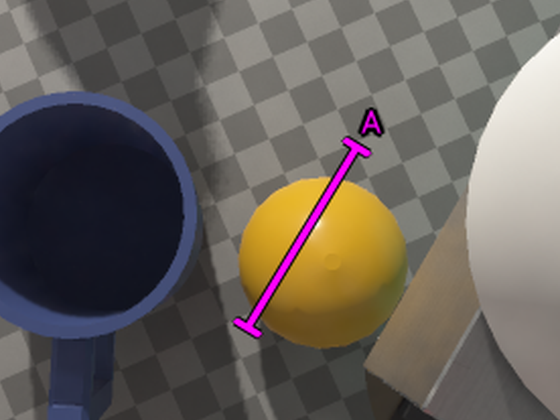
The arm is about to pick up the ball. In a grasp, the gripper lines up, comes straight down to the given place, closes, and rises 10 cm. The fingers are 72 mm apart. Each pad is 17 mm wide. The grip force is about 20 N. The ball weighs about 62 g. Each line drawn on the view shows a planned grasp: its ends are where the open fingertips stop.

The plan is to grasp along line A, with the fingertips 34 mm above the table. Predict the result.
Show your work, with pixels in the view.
Open fingertips: (247, 327) and (356, 147)
Way in: clear.
The fingers overlap it by 24 mm from their tips.
Width at the pads: 56 mm
Once gripped, the pads press on it about 10° from head-on.
Weight: about 62 g
Center of mass: (322, 262), 11 mm horizontally from the middle of where it's gripped
The pads can hold that.
Answer: It's held firmly, and lifts cleanly.
